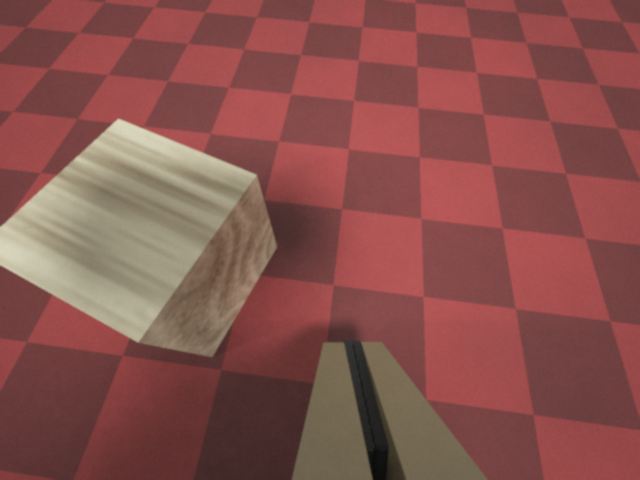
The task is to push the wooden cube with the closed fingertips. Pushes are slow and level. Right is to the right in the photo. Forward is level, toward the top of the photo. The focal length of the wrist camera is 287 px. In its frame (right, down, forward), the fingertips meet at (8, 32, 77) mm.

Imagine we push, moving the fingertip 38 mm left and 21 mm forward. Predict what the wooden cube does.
It slides along with almost no turn.

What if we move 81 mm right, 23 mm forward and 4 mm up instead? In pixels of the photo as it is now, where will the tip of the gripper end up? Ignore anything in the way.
(623, 273)

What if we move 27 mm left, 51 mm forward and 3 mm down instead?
(266, 203)

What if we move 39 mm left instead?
(206, 357)

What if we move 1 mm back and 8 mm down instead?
(348, 363)
